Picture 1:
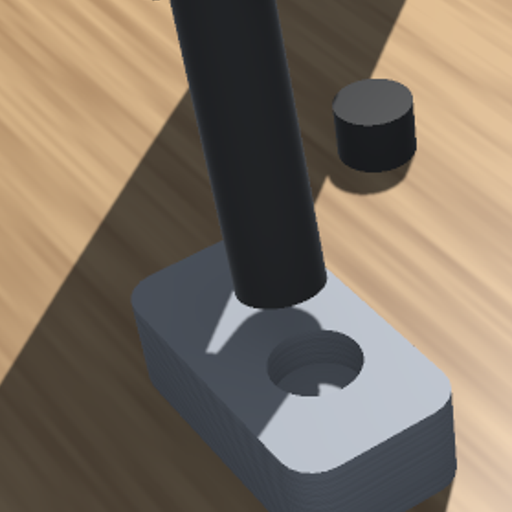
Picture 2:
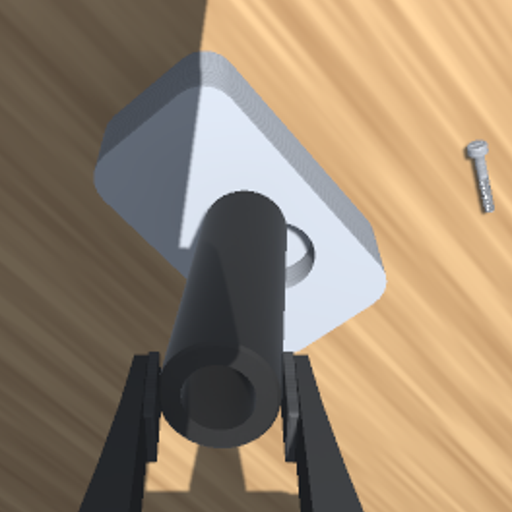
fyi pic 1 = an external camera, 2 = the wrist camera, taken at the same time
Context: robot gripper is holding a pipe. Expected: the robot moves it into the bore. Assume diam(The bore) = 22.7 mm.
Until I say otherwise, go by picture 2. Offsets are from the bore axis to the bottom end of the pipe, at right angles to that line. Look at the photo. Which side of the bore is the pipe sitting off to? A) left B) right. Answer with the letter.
A
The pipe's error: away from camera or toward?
Toward the camera.
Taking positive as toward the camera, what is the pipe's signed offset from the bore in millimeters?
+15.6 mm
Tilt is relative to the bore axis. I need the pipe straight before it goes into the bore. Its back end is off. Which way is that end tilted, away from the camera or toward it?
Toward the camera.
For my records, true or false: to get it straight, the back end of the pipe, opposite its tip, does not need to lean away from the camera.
False
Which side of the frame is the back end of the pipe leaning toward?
Left
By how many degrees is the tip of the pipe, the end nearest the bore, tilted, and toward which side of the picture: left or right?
4° to the right
